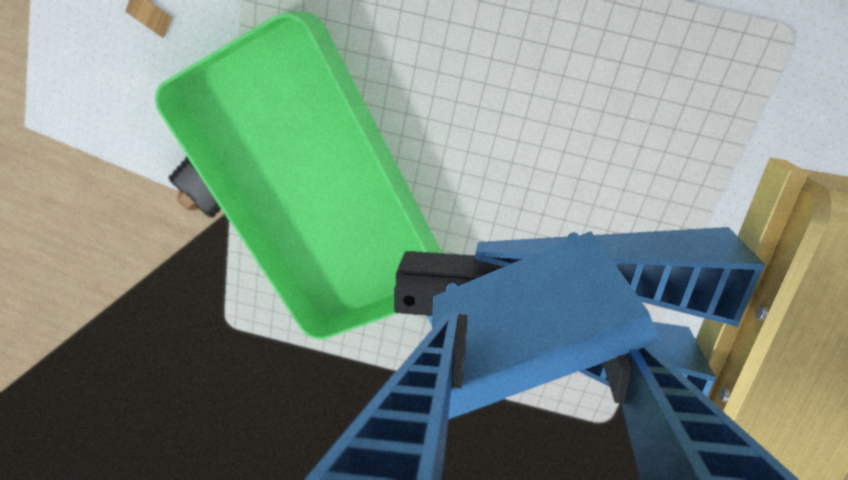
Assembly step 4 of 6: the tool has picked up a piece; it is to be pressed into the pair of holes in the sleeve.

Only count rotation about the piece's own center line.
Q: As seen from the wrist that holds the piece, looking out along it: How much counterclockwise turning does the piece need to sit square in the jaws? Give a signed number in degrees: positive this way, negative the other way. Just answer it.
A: -27
